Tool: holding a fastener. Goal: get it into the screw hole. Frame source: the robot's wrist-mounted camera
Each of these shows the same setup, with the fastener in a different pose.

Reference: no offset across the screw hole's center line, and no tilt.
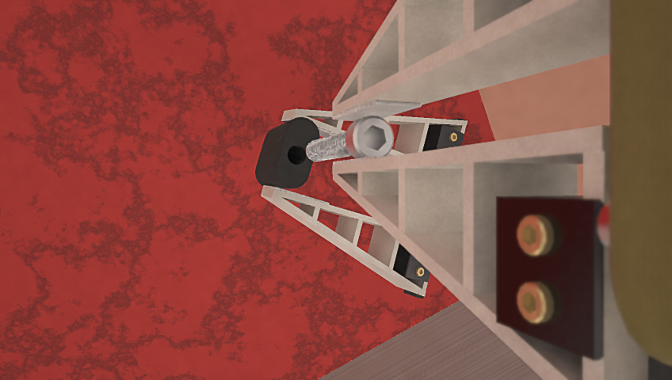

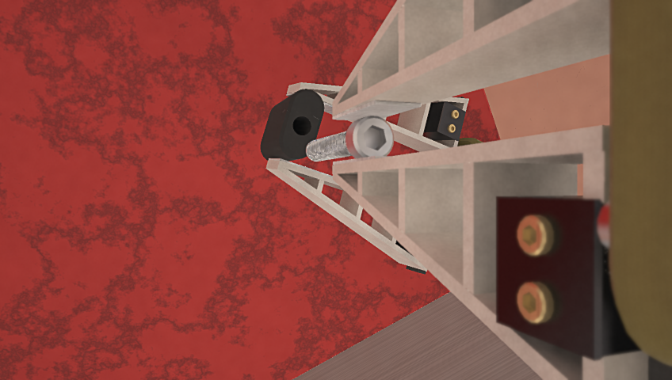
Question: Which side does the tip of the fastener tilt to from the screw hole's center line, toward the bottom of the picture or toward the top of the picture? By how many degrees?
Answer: 0.0°

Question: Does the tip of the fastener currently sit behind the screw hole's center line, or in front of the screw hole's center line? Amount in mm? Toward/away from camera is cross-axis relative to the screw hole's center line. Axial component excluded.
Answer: 7 mm in front

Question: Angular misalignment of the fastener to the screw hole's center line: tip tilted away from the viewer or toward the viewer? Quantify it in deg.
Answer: 0.0°
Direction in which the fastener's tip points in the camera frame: [-0.35, -0.01, 0.94]

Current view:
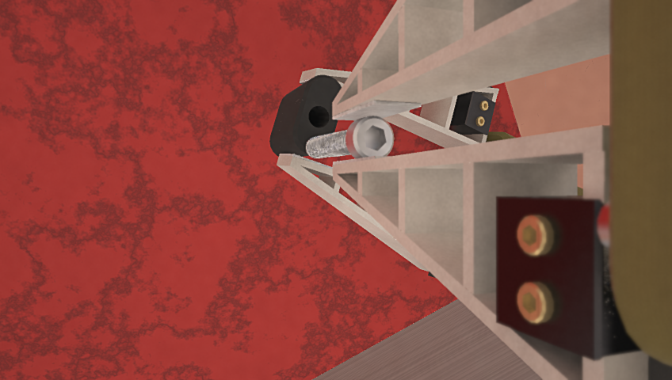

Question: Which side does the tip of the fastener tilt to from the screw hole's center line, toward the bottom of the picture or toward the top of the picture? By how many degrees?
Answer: 0.8° up

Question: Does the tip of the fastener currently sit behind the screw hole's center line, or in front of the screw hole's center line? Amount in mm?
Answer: 5 mm in front
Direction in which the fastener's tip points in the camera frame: [-0.35, -0.03, 0.94]

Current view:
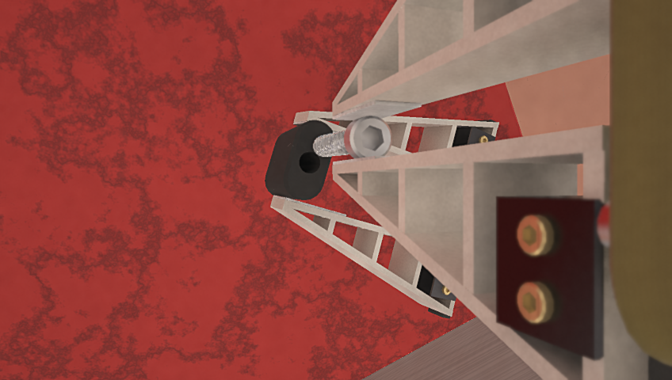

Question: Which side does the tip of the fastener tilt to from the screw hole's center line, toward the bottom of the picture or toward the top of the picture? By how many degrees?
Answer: 1.6° up

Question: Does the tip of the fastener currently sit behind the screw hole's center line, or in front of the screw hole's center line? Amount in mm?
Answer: 6 mm behind

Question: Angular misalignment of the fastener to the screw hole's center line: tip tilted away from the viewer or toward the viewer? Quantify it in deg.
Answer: 2.3° away
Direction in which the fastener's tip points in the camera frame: [-0.28, -0.04, 0.96]

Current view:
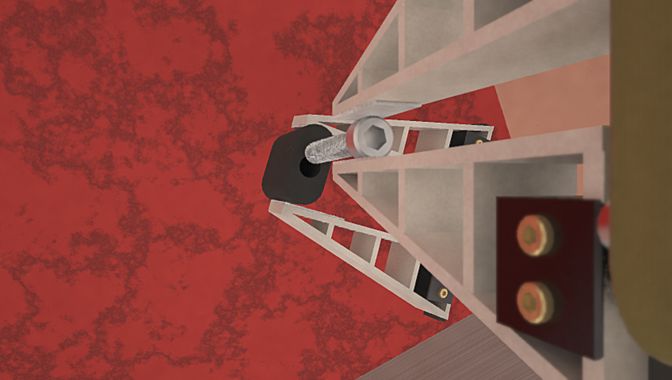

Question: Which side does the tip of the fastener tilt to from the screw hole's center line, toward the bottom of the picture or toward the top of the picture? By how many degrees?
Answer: 0.8° down

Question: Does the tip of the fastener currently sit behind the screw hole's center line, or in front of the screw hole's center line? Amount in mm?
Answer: 3 mm behind

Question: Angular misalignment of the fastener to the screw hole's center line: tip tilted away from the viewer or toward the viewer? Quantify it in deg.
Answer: 0.6° toward
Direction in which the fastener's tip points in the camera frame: [-0.35, 0.01, 0.94]

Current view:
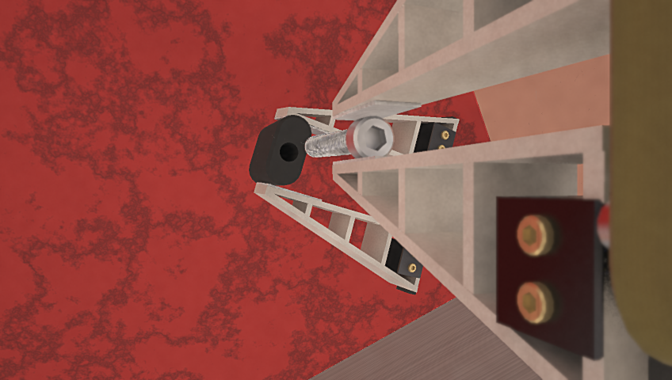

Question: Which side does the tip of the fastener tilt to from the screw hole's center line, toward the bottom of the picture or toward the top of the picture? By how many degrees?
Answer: 1.9° up

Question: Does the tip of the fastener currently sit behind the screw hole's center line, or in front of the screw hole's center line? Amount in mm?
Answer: 2 mm behind

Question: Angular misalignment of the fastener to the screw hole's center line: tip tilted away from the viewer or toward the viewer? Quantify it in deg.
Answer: 0.2° toward
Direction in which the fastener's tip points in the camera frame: [-0.36, -0.04, 0.93]
